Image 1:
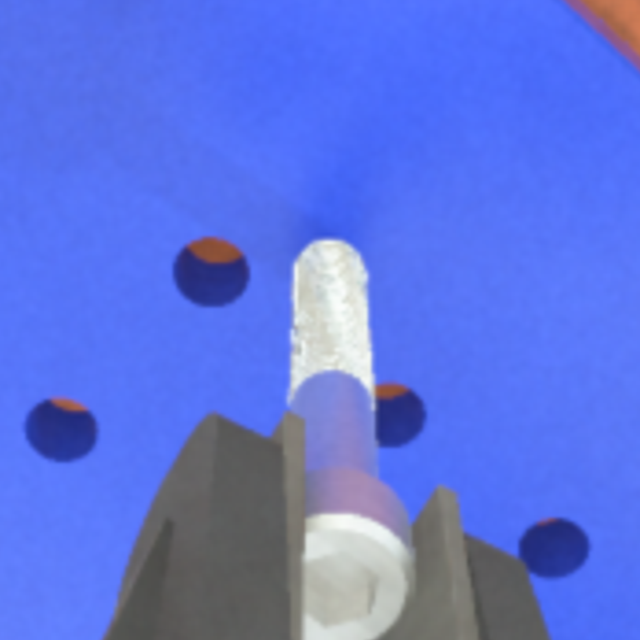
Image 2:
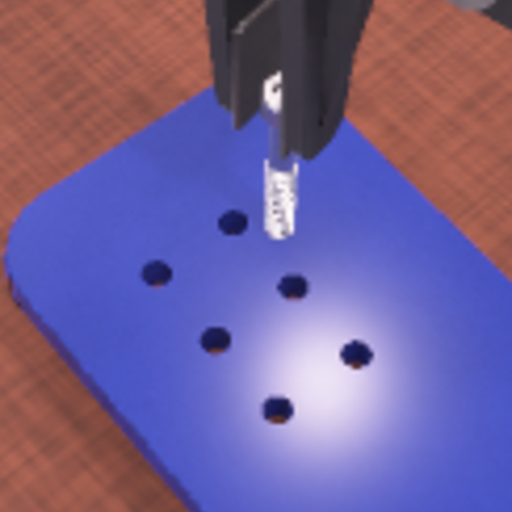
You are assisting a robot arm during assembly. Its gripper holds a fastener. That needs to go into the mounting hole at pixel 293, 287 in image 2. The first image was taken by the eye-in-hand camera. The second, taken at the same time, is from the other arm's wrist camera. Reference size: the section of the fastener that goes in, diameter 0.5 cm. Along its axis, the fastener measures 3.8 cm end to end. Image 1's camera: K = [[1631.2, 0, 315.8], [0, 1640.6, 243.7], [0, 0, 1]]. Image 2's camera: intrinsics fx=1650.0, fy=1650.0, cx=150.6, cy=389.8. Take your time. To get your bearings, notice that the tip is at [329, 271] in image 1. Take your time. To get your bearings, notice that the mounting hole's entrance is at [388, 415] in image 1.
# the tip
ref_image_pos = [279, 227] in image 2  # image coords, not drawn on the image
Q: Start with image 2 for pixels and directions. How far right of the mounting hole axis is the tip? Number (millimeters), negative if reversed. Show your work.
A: Tip at [279, 227], mounting hole at [293, 287]
Gap along the axis ≈ 0.2 mm
Pushed straight in, it lands at [279, 228]
Its miss has a component of 15.4 px left
Scale that way ≈ 5.82 px/mm
Offset = 15.4 / 5.82 = 2.6 mm
So: -2.6

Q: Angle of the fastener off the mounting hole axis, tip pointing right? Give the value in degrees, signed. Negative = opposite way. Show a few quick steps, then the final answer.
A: Tip at [279, 227]
10 mm back along its center line: [281, 194]
If it were straight, that would be at [280, 195]
The difference has a component of 0.7 px right
At about 5.94 px/mm, that's 0.7 / 5.94 = 0.1 mm
Its back end leans asin(0.1 / 10) = 1° that way, so its tip points left
So: -1

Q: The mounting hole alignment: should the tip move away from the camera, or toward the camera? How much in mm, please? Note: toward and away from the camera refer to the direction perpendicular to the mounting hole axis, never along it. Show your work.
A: Image 2: tip at [279, 227], mounting hole at [293, 287]
Image 1: tip at [329, 271], mounting hole at [388, 415]
Let g be the gap along the axis, d the offset away from image 2's camera, and s the offset to the right in image 2
s ≈ -2.7 mm
In image 2 it looks 10.2 mm out along the axis: 0.52 g + 0.86 d + 0.01 s = 10.2
In image 1 it looks -10.1 mm out along the axis: 0.49 g - 0.87 d - 0.06 s = -10.1
Solving: g = 0.1 mm, d = 11.8 mm
So: toward, 11.8 mm
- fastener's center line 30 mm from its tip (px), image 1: [333, 504]
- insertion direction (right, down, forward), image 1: [0.01, -0.40, 0.92]
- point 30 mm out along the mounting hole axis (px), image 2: [297, 186]
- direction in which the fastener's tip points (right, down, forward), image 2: [0.05, 0.48, 0.88]
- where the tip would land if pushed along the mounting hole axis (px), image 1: [329, 270]
